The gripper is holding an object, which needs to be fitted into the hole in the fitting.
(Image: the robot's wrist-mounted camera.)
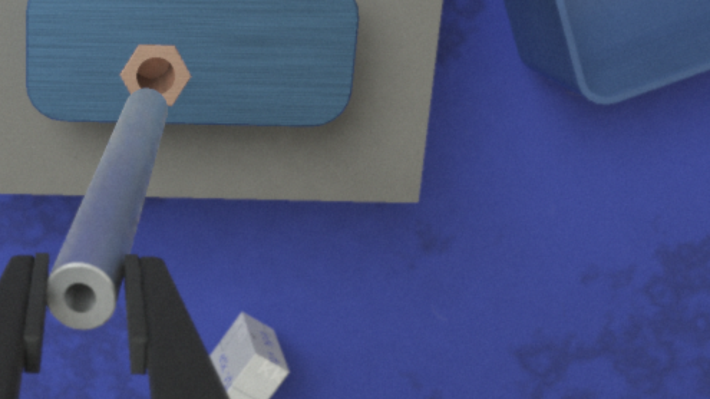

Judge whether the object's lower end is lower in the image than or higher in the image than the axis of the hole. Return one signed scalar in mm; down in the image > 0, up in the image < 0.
-2.1
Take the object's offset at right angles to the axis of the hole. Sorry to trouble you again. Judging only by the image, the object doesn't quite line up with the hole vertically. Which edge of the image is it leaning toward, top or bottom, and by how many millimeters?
Top, 2.1 mm
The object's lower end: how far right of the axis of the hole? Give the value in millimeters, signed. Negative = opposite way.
-5.3
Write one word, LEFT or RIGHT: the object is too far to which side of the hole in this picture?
LEFT
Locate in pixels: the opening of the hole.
(155, 76)
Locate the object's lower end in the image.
(146, 109)
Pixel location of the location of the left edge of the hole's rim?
(136, 76)
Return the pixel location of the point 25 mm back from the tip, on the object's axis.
(136, 139)
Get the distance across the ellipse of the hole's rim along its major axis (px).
39
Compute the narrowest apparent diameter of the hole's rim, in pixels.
37
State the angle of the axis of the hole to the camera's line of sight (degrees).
14.6
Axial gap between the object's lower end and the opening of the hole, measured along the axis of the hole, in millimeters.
Hard to tell from nearly end-on: roughly 22 to 51 mm. A side view would help.
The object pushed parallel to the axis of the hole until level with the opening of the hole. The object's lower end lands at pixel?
(138, 69)
